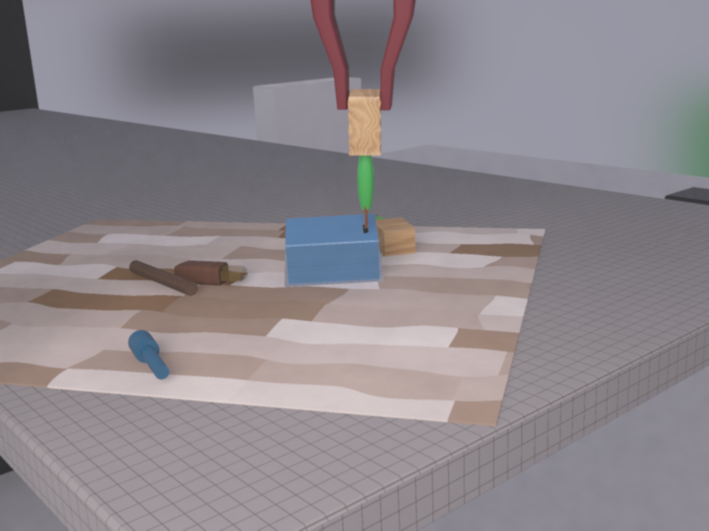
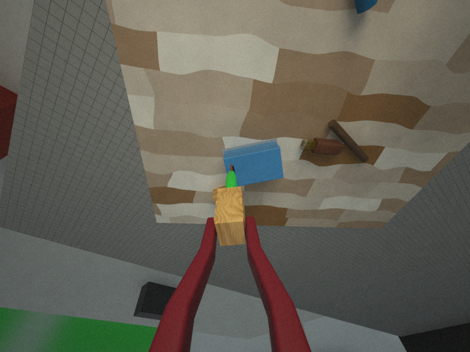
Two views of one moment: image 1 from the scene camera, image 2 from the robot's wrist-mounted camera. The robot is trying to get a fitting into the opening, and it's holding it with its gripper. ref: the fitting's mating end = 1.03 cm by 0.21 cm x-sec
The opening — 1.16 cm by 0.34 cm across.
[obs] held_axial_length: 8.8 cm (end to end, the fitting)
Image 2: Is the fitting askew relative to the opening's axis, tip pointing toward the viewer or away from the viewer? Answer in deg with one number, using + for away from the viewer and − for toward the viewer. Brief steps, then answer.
If it were straight, the fitting would be seen about 20° from end-on
It's seen about 31° from end-on
Its rear end leans 31 - 20 = 11° away from the viewer, so its tip points toward the viewer
=> -11

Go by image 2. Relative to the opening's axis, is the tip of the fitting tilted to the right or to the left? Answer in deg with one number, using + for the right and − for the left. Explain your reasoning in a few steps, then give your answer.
Tip at [231, 167]
50 mm back along its center line: [231, 198]
If it were straight, that would be at [230, 188]
The difference has a component of 1.4 px to the right
At about 1.19 px/mm, that's 1.4 / 1.19 = 1.2 mm
Its rear end leans asin(1.2 / 50) = 1° that way, so its tip points to the left
=> -1

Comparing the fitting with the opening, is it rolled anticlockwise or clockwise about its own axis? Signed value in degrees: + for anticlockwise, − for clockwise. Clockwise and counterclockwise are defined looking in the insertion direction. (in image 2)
-5

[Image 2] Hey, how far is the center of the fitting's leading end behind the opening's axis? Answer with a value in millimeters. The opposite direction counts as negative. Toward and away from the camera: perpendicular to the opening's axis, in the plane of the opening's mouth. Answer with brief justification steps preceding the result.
Image 2: tip at [231, 167], opening at [233, 170]
Image 1: tip at [366, 225], opening at [365, 228]
Let g be the gap along the axis, d the offset away from image 2's camera, and s the offset to the right in image 2
s ≈ -1.8 mm
In image 2 it looks -3.2 mm out along the axis: 0.36 g + 0.93 d + 0.01 s = -3.2
In image 1 it looks 2.0 mm out along the axis: 0.85 g + 0.51 d + 0.11 s = 2.0
Solving: g = 6.0 mm, d = -5.8 mm
=> -5.8
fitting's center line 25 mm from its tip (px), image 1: [365, 189]
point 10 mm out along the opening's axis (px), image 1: [365, 216]
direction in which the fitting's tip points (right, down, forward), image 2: [-0.01, -0.56, 0.83]
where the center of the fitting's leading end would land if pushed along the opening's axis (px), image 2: [231, 165]
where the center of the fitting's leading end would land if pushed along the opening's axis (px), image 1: [366, 233]

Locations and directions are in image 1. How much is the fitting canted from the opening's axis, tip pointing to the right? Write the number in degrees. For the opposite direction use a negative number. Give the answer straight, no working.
-1
